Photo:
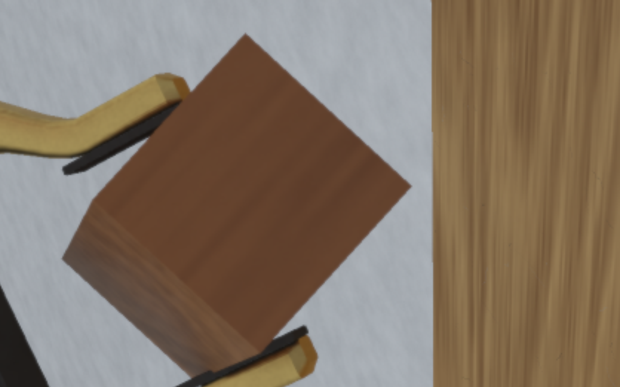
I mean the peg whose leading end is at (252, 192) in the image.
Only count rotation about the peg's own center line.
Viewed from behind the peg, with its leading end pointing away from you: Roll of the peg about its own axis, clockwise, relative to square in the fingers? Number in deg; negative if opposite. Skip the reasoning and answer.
22
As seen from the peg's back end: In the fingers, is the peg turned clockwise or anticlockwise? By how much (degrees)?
22 deg clockwise
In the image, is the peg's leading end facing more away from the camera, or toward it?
toward
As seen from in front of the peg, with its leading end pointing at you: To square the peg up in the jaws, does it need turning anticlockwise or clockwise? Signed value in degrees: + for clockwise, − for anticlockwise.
22
